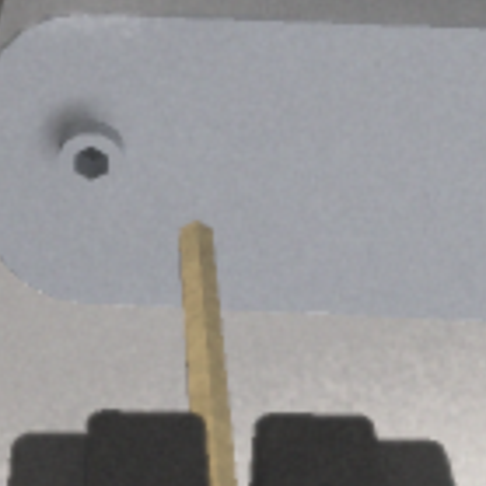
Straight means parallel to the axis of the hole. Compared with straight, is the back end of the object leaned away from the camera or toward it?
Toward the camera
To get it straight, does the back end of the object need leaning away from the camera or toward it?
Away from the camera
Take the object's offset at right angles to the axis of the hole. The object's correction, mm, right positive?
-9 mm
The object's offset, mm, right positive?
9 mm
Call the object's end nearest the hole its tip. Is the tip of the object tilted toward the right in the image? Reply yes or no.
no
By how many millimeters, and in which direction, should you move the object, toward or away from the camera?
6 mm away from the camera
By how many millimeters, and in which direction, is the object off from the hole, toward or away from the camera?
6 mm toward the camera
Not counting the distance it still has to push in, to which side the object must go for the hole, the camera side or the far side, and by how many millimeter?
To the far side, 6 mm.
